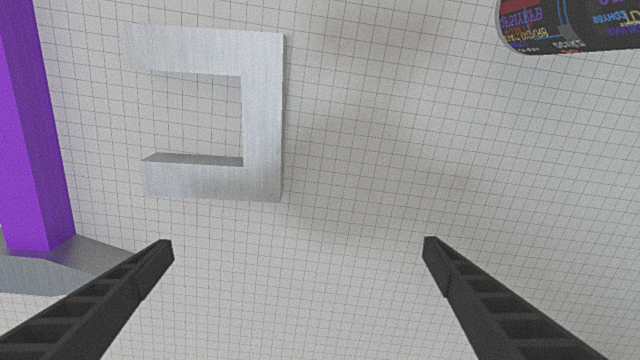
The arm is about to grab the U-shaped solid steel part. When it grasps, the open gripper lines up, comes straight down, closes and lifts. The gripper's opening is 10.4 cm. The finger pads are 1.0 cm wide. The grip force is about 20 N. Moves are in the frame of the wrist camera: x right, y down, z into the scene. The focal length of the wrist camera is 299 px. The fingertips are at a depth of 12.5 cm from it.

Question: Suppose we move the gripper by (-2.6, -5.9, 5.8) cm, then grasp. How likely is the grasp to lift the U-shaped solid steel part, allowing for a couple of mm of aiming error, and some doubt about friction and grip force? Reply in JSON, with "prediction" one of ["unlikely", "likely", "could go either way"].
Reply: {"prediction": "could go either way"}

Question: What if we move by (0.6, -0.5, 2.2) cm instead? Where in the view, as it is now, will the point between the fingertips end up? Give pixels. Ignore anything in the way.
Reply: (314, 226)

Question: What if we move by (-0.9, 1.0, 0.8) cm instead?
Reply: (279, 266)

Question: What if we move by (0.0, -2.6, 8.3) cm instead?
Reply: (306, 183)
